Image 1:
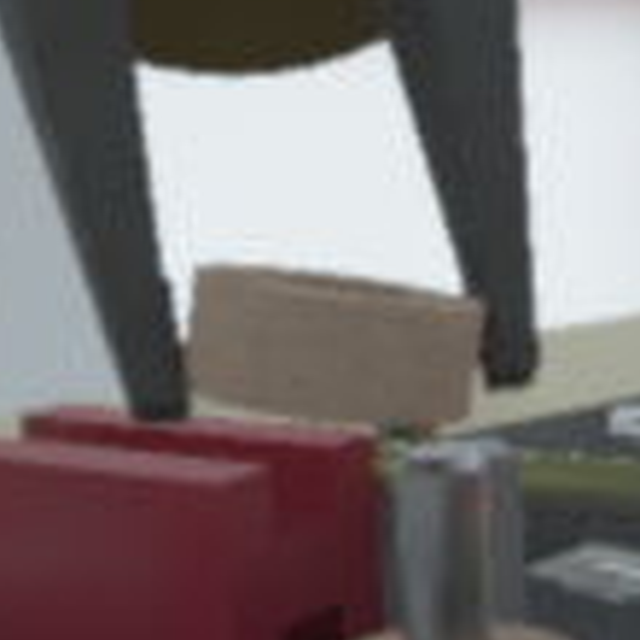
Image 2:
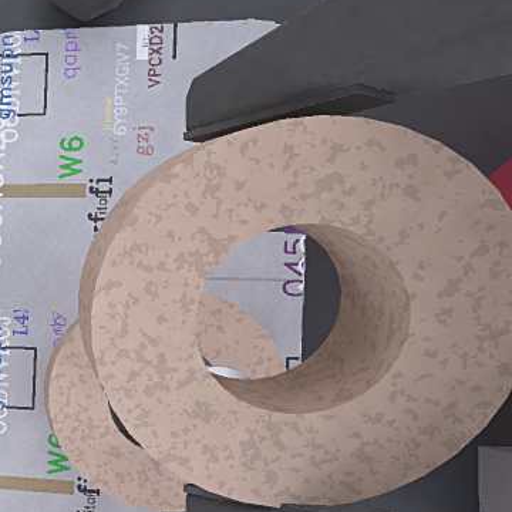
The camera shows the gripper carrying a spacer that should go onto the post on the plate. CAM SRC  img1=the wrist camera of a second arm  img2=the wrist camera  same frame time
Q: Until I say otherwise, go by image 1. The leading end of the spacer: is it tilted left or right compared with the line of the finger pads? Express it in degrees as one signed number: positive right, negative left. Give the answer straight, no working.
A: -10

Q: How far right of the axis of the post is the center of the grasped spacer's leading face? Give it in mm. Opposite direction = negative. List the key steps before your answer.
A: Leading end at (328, 398), post at (438, 450)
Gap along the axis ≈ 9.0 mm
Pushed straight on, it lands at (333, 461)
Its miss has a component of 105.9 px left
Scale that way ≈ 7.15 px/mm
Offset = 105.9 / 7.15 = 14.8 mm
Final answer: -14.8

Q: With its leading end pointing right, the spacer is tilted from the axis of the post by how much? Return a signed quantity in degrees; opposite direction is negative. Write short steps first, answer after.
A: Leading end at (328, 398)
10 mm back along its center line: (337, 327)
If it were straight, that would be at (323, 326)
The difference has a component of 13.0 px right
At about 7.4 px/mm, that's 13.0 / 7.4 = 1.8 mm
Its rear end leans asin(1.8 / 10) = 10° that way, so its leading end points left
Final answer: -10

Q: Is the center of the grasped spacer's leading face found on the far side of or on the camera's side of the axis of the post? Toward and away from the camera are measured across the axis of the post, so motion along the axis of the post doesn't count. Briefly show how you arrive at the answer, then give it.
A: Image 1: leading end at (328, 398), post at (438, 450)
Image 2: leading end at (250, 301), post at (220, 417)
Let g be the gap along the axis, d the offset away from image 1's camera, and s the offset to the right in image 1
s ≈ -14.8 mm
In image 1 it looks 8.2 mm out along the axis: 0.97 g + 0.22 d + 0.01 s = 8.2
In image 2 it looks -1.5 mm out along the axis: 0.27 g + 0.95 d + 0.13 s = -1.5
Solving: g = 9.1 mm, d = -2.1 mm
Final answer: camera's side
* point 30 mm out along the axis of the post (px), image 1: (427, 241)
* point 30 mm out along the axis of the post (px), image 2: (315, 450)
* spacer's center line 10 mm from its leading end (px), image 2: (279, 312)
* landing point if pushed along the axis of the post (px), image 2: (227, 304)

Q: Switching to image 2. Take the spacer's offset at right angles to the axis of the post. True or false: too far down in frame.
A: False

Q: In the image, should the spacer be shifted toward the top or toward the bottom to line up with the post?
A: Toward the bottom
